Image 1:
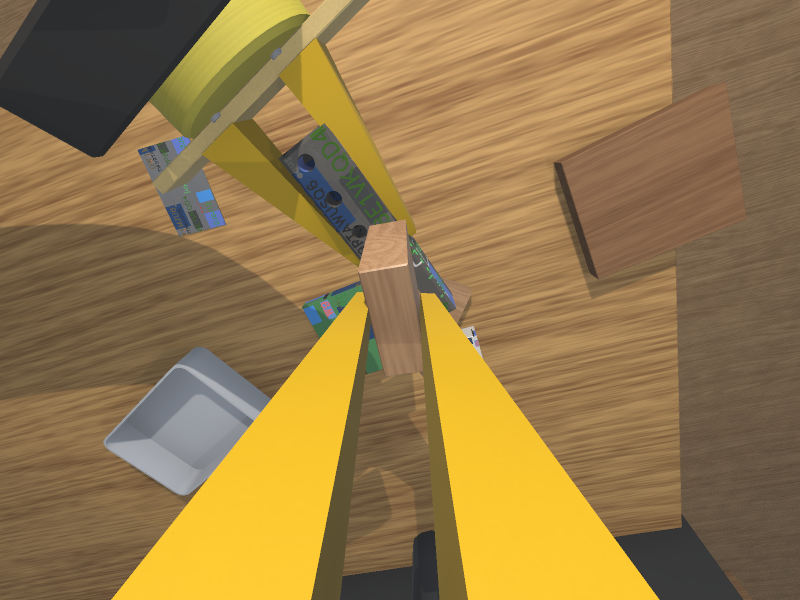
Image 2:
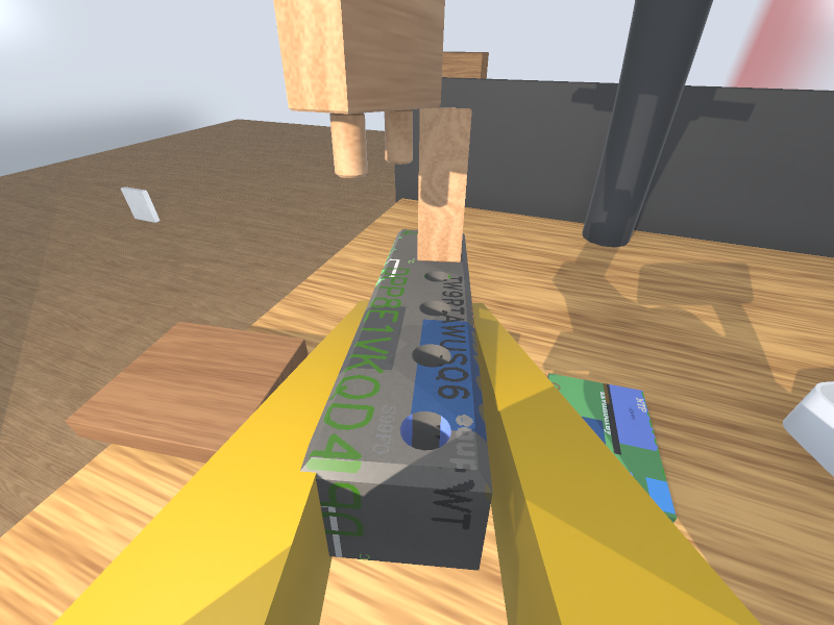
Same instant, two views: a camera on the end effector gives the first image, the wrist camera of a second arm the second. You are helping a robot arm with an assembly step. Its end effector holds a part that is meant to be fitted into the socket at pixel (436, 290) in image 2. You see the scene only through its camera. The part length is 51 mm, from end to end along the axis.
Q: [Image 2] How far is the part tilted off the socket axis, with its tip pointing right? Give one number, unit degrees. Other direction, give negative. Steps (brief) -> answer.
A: Tip at (377, 168)
20 mm back along its center line: (373, 55)
If it were straight, that would be at (373, 55)
The difference has a component of 0.1 px right
At about 5.34 px/mm, that's 0.1 / 5.34 = 0.0 mm
Its tail end leans asin(0.0 / 20) = 0° that way
=> 0

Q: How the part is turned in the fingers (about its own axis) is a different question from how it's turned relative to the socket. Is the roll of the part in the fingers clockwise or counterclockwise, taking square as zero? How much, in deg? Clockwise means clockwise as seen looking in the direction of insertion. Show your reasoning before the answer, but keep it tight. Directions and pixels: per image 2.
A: Across its tip, its midline runs from (365, 167) to (389, 169)
Square in the fingers, that would run from (367, 166) to (387, 170)
So it's rolled about 12° counterclockwise
=> Counterclockwise, 12°

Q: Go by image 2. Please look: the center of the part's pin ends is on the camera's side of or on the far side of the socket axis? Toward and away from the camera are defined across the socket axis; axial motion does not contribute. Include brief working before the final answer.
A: Image 2: tip at (377, 168), socket at (436, 290)
Image 1: tip at (396, 256), socket at (371, 247)
Let g be the gap along the axis, d the offset away from image 2's camera, and s the offset to the right in image 2
s ≈ -13.7 mm
In image 2 it looks 25.7 mm out along the axis: 0.9 g + 0.43 d + 0.04 s = 25.7
In image 1 it looks 10.3 mm across the axis (right is positive): 0.75 d - 0.67 s = 10.3
Solving: g = 28.5 mm, d = 1.5 mm
=> Far side

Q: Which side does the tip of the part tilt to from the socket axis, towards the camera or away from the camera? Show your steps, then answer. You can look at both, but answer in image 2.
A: If it were straight, the part would be seen about 82° from end-on
It's seen about 80° from end-on
Its tail end leans 82 - 80 = 2° towards the camera, so its tip points away from the camera
=> Away

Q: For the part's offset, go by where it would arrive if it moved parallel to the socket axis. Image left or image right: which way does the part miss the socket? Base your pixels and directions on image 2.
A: Image left

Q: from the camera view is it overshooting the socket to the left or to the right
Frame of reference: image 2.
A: to the left

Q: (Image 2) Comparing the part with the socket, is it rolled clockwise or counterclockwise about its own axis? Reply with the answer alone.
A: Clockwise

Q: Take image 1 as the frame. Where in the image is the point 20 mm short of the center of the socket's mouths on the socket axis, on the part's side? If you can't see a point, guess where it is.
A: (368, 265)

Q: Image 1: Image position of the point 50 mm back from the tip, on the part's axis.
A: (395, 323)

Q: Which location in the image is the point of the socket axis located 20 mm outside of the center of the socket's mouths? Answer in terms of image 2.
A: (440, 209)

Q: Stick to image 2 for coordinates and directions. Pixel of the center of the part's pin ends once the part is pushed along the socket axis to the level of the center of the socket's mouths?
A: (381, 287)

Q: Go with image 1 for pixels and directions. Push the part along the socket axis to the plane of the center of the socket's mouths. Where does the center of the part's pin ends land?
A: (395, 232)
